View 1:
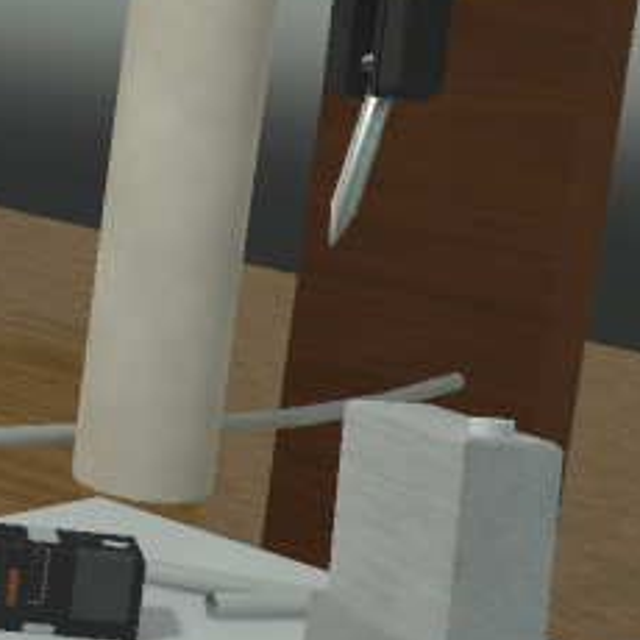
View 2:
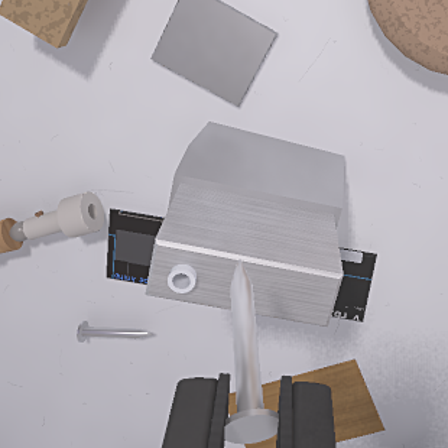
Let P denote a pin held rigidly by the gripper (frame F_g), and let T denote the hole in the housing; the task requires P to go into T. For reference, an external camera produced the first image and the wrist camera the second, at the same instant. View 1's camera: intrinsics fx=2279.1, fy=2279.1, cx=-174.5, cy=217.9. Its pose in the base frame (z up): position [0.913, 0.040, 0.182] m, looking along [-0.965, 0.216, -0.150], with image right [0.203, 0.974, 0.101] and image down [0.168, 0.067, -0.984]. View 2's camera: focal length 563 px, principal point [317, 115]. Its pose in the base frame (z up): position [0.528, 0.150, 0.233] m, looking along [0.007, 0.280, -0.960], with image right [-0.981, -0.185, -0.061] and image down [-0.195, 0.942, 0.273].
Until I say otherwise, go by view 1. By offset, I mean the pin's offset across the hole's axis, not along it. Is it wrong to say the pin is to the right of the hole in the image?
Yes
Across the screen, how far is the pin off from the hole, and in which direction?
30 mm to the left
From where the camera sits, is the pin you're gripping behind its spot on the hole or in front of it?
Behind
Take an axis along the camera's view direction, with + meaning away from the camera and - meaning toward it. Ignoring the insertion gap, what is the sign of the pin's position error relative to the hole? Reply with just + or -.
+
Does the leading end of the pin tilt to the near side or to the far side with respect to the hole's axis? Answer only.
Near side
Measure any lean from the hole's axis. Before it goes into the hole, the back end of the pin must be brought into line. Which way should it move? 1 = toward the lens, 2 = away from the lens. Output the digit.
1
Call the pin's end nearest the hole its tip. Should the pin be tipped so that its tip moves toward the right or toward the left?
Its tip should move toward the right.
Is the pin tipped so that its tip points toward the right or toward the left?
Its tip points toward the left.
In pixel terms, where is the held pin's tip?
[331, 244]
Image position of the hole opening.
[492, 420]
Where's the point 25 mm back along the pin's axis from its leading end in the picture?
[372, 117]
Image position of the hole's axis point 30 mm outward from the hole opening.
[509, 250]
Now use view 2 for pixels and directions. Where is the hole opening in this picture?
[181, 281]
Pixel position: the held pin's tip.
[239, 260]
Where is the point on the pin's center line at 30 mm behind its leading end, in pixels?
[249, 398]
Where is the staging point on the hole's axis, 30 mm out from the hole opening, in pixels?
[156, 359]
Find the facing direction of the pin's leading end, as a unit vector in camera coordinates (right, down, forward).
[-0.17, -0.60, 0.78]
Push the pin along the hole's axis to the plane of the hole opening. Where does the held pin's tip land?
[248, 201]
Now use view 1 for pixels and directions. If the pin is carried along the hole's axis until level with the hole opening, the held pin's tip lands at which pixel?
[317, 400]
